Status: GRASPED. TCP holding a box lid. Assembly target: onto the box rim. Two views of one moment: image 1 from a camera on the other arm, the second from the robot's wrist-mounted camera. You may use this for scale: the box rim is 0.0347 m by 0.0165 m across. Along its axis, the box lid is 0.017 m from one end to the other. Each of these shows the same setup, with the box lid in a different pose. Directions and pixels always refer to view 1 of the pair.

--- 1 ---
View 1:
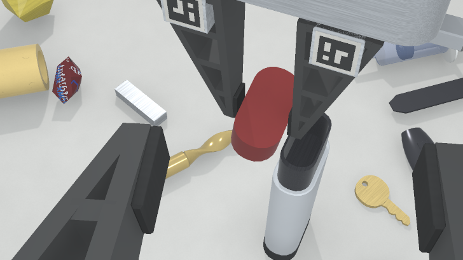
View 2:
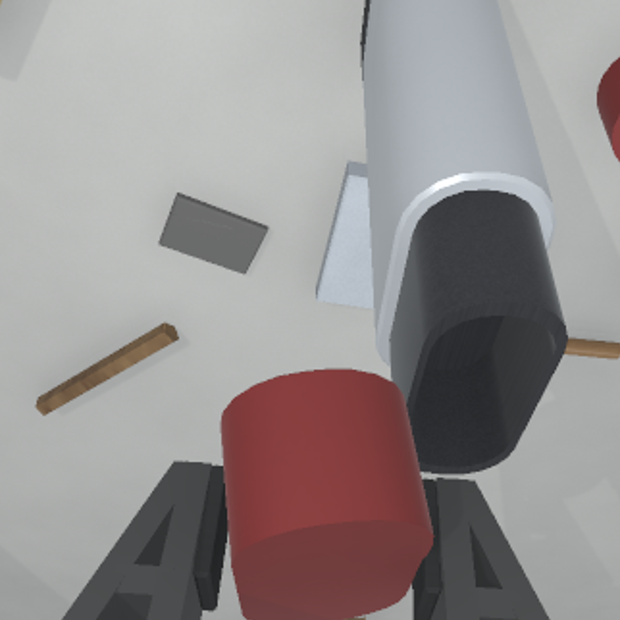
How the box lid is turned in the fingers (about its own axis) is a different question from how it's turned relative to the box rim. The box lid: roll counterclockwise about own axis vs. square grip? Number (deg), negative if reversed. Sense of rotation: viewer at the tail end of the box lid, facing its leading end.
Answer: -1
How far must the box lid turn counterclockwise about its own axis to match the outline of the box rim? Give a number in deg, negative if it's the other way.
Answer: -2
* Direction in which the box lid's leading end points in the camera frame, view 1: [-0.16, 0.42, 0.89]

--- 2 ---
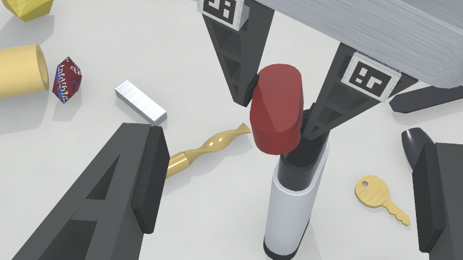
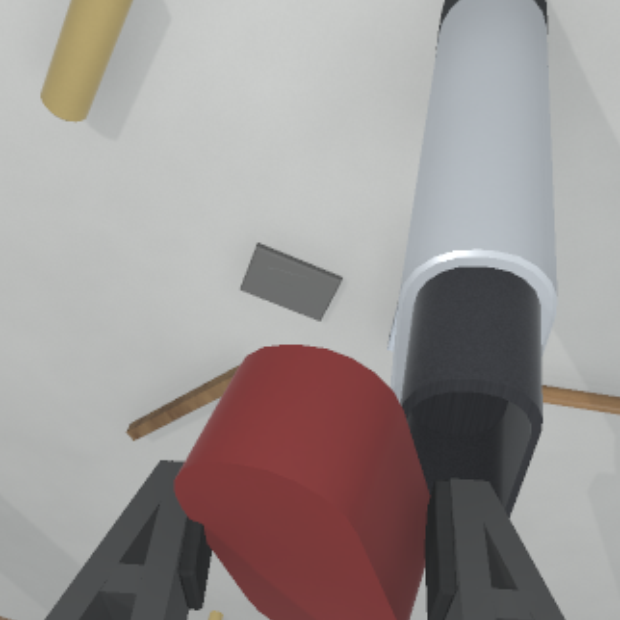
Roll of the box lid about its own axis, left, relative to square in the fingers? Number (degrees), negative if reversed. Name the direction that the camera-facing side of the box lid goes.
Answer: -20
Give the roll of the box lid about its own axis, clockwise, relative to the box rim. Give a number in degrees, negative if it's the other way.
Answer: -17
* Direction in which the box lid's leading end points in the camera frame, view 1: [0.09, 0.62, 0.78]

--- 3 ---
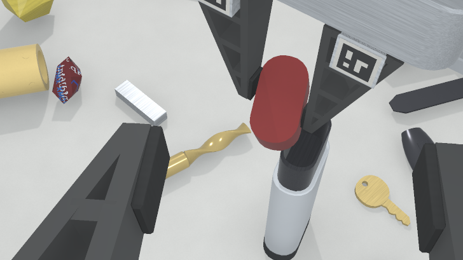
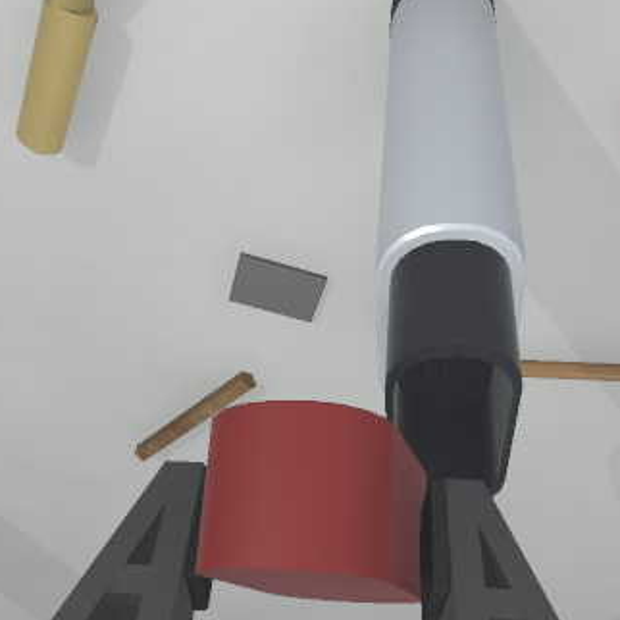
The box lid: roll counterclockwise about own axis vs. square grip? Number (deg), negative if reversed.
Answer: 17
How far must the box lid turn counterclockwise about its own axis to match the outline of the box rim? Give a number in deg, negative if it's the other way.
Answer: -10
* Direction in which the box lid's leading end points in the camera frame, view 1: [0.08, 0.27, 0.96]

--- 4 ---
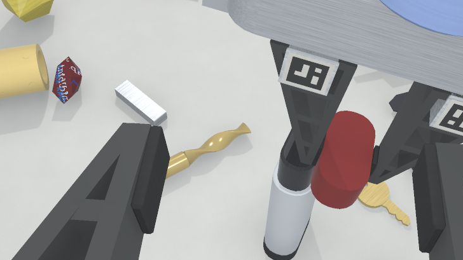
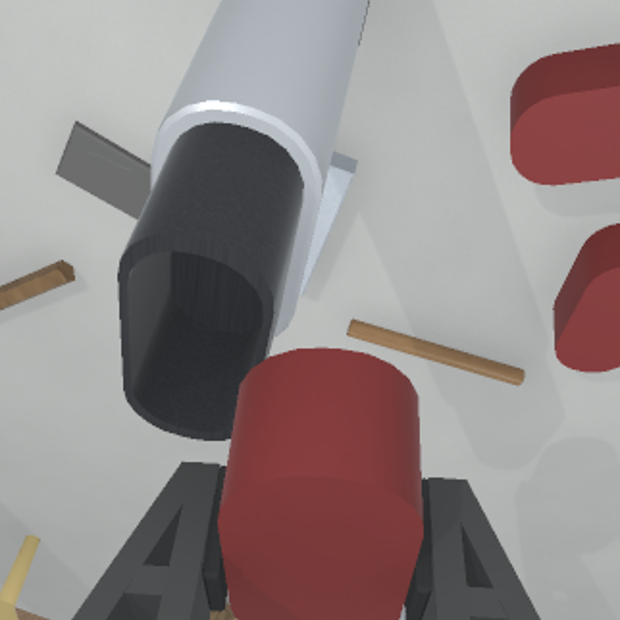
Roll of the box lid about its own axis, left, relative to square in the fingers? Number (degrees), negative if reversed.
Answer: 0
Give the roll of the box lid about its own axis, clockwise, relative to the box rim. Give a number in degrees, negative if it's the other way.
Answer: -9
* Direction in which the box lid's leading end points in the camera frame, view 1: [-0.18, 0.58, 0.79]

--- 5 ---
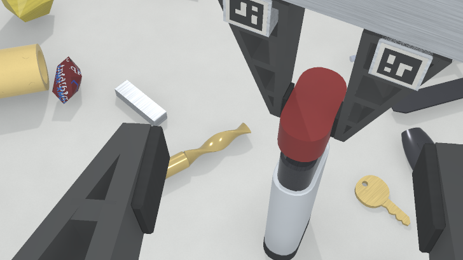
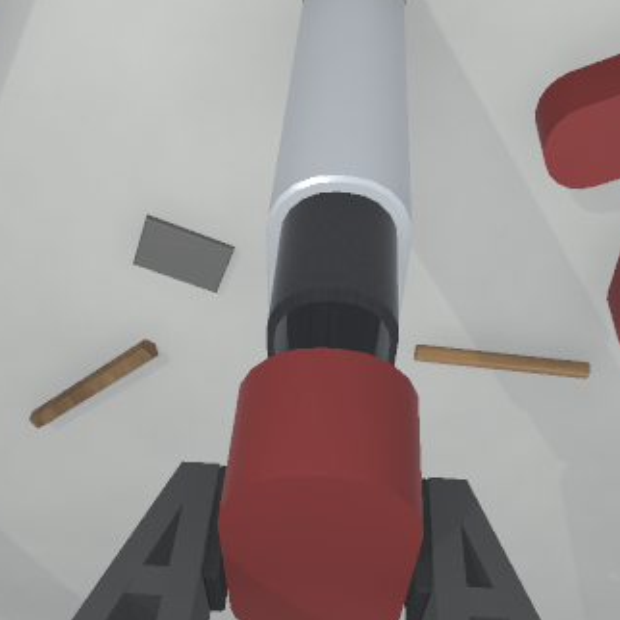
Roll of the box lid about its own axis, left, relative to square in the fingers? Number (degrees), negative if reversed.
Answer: 0
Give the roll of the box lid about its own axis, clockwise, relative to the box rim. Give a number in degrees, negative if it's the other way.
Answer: 0
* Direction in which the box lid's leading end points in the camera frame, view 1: [-0.08, 0.57, 0.82]

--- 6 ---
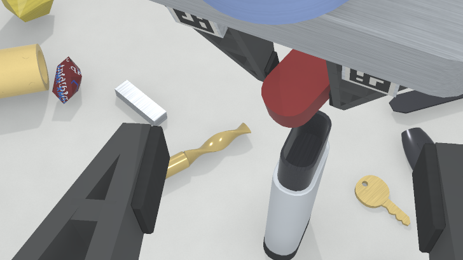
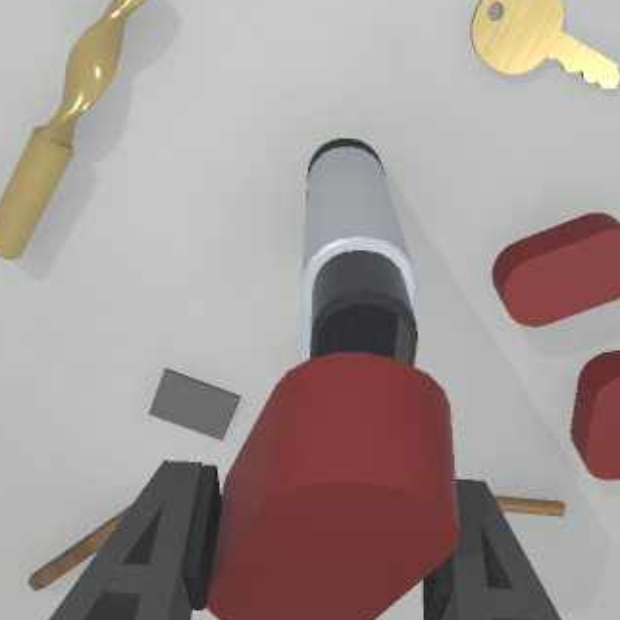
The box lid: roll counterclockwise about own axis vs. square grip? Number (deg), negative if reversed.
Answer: -20
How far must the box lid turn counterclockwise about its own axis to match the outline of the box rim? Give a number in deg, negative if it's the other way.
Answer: 20
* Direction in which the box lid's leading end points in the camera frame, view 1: [0.09, 0.30, 0.95]
